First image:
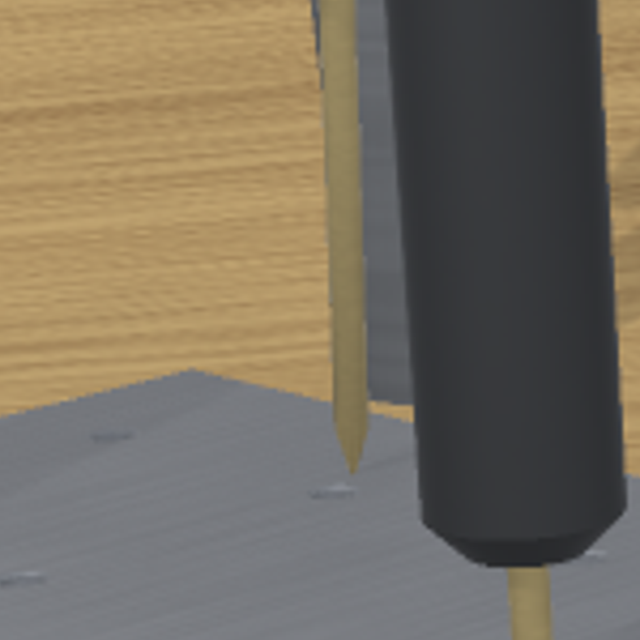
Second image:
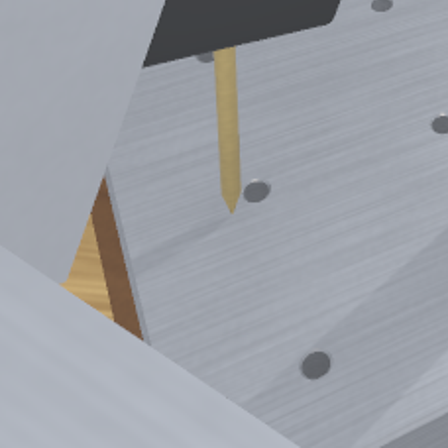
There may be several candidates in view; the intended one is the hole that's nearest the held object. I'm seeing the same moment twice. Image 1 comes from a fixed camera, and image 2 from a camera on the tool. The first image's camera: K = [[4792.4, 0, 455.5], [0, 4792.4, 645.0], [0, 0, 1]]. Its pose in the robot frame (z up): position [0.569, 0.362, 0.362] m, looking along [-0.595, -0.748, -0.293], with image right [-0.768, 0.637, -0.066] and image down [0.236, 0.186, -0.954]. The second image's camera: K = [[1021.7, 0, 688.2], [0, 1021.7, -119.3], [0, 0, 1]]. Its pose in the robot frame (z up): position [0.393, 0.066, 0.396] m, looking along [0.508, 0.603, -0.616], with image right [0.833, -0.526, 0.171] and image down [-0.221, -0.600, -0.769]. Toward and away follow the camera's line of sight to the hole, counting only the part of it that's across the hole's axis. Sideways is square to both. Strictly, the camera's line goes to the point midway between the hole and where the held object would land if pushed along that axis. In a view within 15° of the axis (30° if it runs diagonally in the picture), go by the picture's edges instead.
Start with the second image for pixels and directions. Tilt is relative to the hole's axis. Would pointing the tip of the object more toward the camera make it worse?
Yes

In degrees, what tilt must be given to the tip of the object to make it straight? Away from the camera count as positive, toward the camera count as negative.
+13°

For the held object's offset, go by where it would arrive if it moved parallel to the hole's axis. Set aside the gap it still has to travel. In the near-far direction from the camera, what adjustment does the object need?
Move it farther from the camera.

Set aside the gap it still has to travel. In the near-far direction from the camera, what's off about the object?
It's too near the camera.

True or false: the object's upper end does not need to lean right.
true

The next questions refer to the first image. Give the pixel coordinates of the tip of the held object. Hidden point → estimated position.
[353, 473]

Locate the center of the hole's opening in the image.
[333, 492]

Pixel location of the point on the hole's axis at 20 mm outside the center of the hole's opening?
[308, 161]

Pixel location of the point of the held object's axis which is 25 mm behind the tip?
[340, 90]

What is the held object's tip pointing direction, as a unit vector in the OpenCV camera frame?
[0.02, 0.86, 0.50]

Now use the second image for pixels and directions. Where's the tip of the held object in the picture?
[232, 212]

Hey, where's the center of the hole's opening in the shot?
[255, 190]

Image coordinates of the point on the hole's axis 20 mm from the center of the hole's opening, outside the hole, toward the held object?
[238, 77]

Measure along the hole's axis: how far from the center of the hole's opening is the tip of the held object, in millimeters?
0.2 mm

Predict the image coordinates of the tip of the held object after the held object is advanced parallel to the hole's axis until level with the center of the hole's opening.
[232, 213]

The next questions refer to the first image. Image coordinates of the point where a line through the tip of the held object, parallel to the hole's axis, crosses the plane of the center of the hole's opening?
[353, 476]

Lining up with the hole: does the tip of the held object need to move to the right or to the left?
Left

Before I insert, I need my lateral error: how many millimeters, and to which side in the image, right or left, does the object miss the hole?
1.3 mm, right

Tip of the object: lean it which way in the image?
Right
